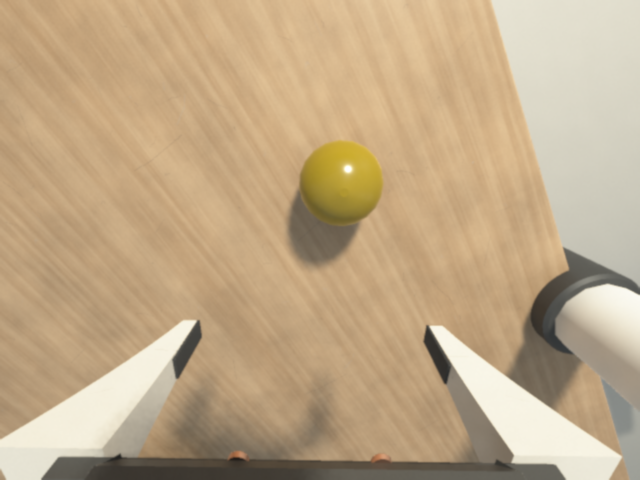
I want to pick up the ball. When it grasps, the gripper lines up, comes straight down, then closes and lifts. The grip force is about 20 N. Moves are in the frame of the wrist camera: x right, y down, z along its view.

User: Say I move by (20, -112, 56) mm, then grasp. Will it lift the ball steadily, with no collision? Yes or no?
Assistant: No
